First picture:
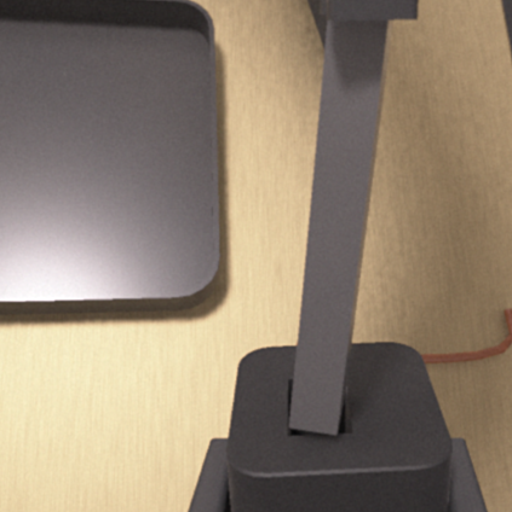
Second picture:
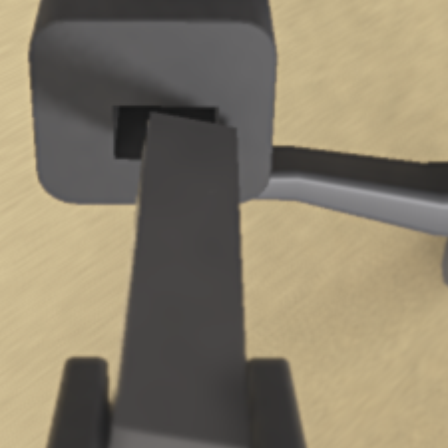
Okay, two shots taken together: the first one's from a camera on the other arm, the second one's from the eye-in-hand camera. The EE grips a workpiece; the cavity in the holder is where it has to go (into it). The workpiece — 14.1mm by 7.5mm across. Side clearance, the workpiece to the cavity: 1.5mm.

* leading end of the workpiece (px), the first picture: (319, 408)
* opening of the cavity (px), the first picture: (318, 404)
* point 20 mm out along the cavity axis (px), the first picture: (315, 299)
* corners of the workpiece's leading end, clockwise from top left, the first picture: (303, 383), (345, 390), (336, 436), (289, 428)
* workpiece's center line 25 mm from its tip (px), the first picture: (334, 268)
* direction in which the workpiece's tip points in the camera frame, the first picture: [-0.11, 0.93, 0.36]
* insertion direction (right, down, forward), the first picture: [0.01, 0.92, 0.40]
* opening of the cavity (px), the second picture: (165, 133)
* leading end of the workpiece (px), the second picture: (189, 139)
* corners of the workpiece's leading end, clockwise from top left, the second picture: (150, 111), (236, 127), (227, 167), (142, 151)
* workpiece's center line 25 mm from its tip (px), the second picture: (185, 220)
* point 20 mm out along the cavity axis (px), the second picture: (164, 208)
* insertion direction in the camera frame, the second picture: [-0.01, -0.50, 0.87]
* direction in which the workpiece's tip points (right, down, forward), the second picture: [0.02, -0.40, 0.92]
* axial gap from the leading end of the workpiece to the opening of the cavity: 1.8 mm
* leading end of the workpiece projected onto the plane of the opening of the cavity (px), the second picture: (189, 133)
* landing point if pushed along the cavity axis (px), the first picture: (319, 417)
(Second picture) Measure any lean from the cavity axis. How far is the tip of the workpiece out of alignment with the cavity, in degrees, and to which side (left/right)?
1.6 degrees, right
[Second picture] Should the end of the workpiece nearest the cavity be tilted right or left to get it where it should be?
left
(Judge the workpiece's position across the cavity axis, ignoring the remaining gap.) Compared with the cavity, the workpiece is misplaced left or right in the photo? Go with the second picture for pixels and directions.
Right
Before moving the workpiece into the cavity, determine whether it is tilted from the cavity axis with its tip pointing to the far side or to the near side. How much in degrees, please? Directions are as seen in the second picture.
far side, 6.7°
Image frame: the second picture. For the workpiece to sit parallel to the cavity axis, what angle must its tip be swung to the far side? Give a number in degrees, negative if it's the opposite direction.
-6.7
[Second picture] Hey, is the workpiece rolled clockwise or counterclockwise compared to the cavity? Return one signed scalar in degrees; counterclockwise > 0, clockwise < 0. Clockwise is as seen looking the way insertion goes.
-10.4
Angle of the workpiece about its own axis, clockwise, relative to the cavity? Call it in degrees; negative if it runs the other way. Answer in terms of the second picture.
10.4
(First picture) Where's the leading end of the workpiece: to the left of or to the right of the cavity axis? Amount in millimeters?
right, 0.1 mm
